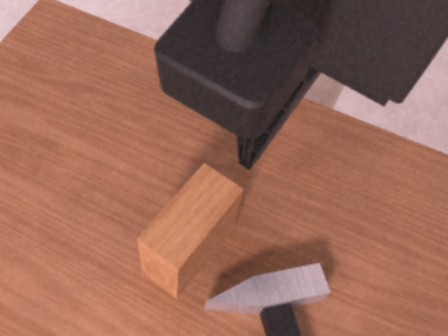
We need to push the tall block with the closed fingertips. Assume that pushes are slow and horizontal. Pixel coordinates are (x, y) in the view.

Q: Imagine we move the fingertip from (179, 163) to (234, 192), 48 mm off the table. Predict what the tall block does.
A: It slides, and turns clockwise by about 40° (seen from above).
